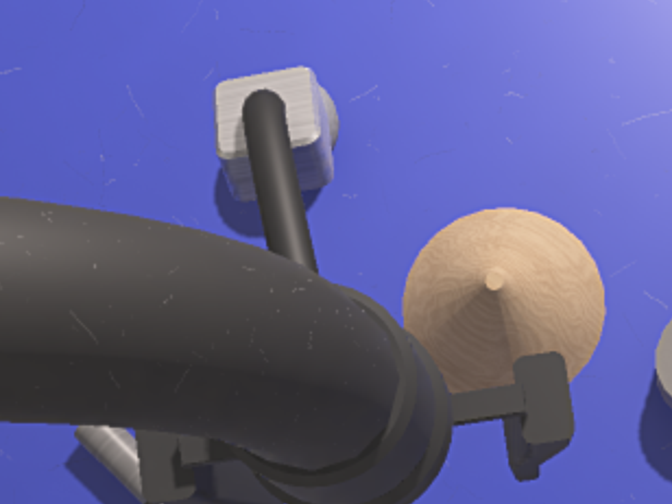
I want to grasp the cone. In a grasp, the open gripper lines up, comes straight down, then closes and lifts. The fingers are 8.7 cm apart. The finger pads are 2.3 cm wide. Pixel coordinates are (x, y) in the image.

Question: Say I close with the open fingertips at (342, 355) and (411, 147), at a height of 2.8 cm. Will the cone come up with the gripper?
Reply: No
